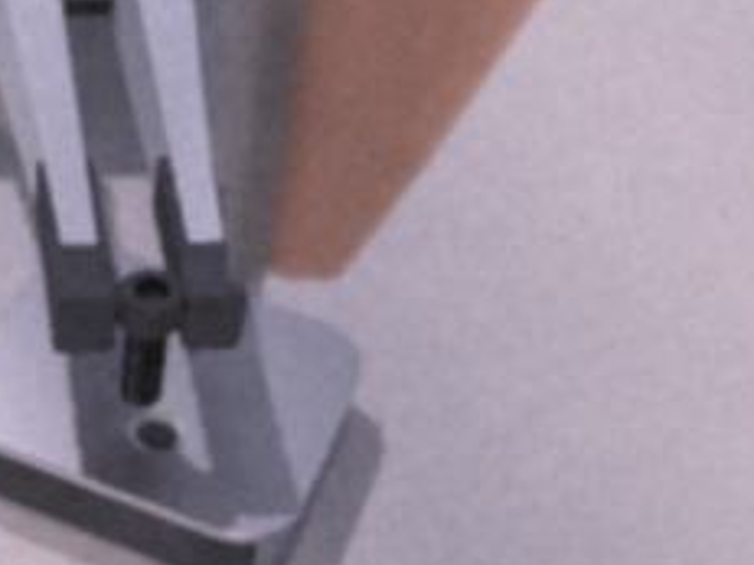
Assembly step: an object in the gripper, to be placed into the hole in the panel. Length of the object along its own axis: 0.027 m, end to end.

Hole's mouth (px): (157, 431)
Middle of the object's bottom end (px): (141, 393)
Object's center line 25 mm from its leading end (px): (151, 296)
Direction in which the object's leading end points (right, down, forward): [-0.06, 0.76, 0.65]
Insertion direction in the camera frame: [-0.08, 0.77, 0.63]
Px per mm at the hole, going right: 5.3
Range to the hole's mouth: 30.7 cm
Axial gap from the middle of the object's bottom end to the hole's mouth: 0.009 m
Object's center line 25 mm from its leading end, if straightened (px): (154, 295)
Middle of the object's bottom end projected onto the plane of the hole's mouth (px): (136, 426)
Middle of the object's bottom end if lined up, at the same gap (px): (162, 398)
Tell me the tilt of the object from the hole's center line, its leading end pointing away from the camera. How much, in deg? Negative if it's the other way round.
1
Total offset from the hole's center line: 0.004 m
